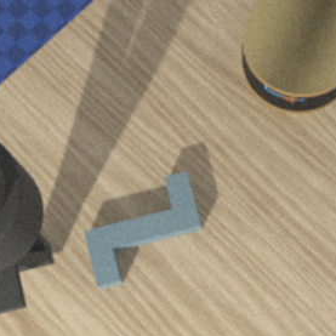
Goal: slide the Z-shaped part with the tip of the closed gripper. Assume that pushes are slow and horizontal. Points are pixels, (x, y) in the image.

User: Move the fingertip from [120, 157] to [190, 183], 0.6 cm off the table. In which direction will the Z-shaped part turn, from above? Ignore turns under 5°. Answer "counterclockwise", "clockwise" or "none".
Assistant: clockwise

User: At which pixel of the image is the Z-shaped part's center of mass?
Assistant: [143, 230]

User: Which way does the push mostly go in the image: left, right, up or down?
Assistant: right
